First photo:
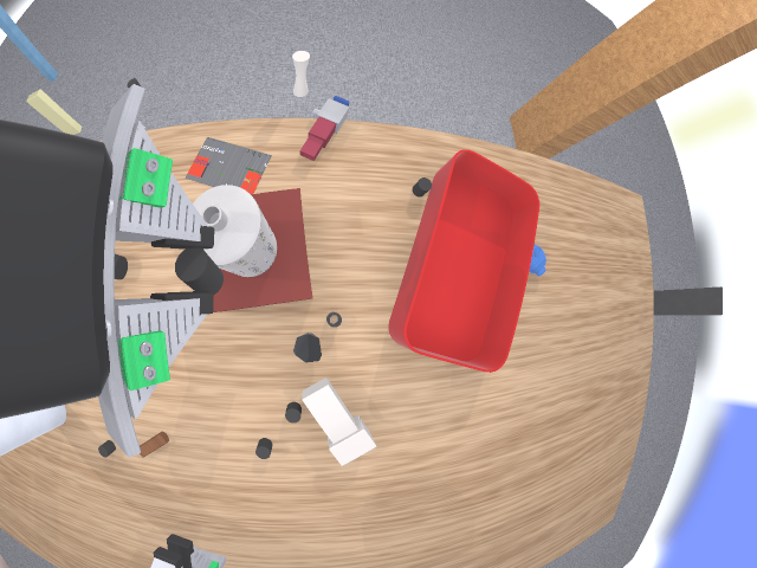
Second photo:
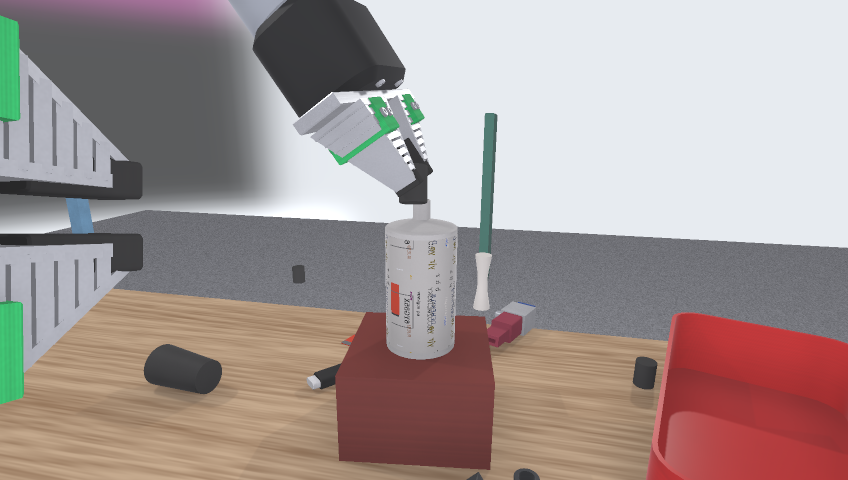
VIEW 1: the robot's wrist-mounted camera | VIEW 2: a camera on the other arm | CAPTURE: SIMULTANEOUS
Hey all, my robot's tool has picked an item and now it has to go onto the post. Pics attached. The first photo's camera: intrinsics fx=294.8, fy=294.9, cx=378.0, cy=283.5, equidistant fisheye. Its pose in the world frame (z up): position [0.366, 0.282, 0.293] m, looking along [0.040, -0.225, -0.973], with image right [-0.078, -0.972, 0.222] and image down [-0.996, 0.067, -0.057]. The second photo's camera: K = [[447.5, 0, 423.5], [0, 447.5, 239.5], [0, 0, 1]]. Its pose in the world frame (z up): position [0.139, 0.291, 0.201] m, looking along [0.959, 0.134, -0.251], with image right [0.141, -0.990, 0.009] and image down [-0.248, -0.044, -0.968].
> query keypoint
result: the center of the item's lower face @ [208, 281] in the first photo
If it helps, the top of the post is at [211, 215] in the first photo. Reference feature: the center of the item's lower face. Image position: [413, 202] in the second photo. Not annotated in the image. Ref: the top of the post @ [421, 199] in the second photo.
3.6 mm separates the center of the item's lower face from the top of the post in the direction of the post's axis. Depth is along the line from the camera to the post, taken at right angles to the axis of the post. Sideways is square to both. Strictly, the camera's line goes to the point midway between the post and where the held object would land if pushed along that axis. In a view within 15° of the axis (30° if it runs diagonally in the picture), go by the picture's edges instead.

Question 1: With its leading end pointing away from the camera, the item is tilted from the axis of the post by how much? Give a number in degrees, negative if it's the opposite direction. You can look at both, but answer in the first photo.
-11
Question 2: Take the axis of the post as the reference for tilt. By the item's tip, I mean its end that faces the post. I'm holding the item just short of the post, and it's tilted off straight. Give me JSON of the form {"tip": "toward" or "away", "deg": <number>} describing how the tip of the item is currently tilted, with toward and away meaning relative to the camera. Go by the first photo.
{"tip": "toward", "deg": 11}
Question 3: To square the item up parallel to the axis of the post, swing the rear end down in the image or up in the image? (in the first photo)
down
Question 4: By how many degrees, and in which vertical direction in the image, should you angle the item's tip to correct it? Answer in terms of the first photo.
13° up
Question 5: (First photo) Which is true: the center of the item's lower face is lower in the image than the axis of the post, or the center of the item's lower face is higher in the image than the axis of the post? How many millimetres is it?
28 mm lower
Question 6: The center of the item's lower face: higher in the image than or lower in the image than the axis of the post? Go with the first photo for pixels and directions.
lower
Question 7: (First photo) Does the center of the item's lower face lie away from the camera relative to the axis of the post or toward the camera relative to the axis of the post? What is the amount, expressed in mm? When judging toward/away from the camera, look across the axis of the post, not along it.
17 mm toward
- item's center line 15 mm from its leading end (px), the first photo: [195, 268]
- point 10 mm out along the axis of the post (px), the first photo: [204, 209]
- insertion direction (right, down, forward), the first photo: [-0.22, 0.06, 0.97]
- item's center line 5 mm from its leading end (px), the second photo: [413, 193]
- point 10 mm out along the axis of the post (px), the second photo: [421, 183]
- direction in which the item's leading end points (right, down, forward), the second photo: [0.00, 1.00, -0.05]
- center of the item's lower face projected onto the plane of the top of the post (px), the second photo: [413, 209]
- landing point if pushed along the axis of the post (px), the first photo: [211, 281]
